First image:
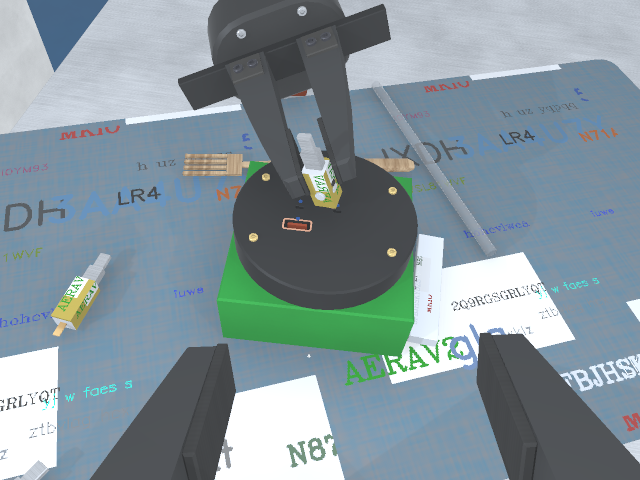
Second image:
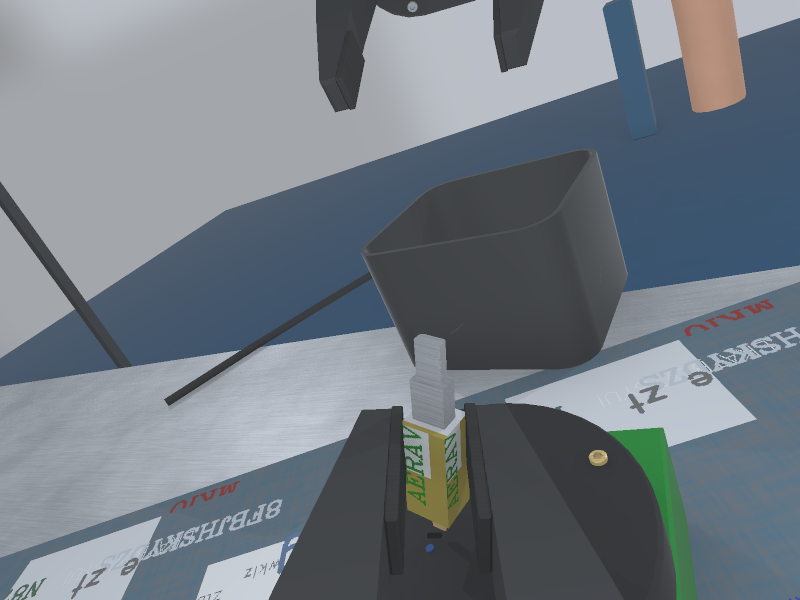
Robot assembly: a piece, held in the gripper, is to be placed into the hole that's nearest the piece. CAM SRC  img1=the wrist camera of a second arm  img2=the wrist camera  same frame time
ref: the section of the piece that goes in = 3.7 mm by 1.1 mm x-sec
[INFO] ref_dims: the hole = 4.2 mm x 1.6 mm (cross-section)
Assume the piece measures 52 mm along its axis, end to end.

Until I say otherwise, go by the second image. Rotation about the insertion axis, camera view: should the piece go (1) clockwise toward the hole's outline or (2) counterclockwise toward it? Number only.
2
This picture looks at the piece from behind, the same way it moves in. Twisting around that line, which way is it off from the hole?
Clockwise.
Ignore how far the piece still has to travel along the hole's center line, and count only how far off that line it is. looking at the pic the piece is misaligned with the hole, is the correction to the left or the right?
to the left
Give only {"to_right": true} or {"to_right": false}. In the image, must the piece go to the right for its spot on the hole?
{"to_right": false}
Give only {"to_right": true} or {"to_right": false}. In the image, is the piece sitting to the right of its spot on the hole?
{"to_right": true}
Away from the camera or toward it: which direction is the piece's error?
Toward the camera.
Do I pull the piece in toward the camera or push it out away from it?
Push it out away from the camera, 1 mm.
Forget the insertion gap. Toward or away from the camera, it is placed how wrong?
Too much toward the camera
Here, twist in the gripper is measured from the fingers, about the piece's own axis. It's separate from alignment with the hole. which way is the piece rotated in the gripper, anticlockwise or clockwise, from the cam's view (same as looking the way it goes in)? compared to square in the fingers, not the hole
clockwise
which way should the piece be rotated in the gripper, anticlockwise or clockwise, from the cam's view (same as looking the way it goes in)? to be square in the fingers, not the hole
anticlockwise
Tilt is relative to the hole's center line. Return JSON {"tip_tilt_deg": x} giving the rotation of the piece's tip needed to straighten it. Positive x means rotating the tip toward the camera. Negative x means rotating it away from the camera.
{"tip_tilt_deg": 6}
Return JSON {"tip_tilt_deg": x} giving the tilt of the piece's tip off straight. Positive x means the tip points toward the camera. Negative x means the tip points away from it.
{"tip_tilt_deg": -6}
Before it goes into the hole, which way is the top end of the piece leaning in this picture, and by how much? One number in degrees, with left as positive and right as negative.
-17°
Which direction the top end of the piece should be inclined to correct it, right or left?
It should be inclined to the left.
